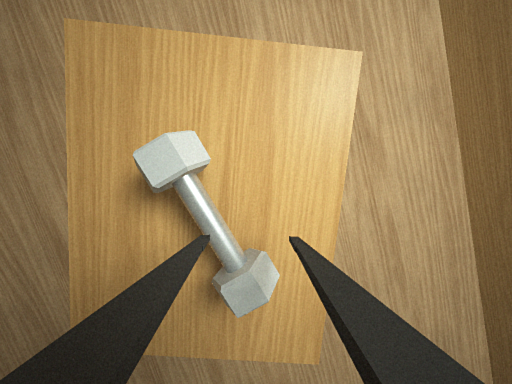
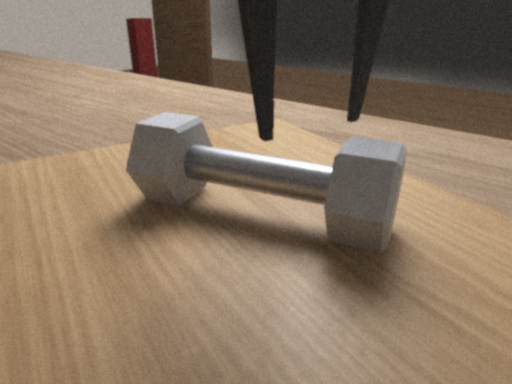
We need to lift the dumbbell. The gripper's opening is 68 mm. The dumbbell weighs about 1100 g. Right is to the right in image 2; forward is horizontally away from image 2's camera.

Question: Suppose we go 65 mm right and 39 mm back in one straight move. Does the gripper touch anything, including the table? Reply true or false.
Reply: true
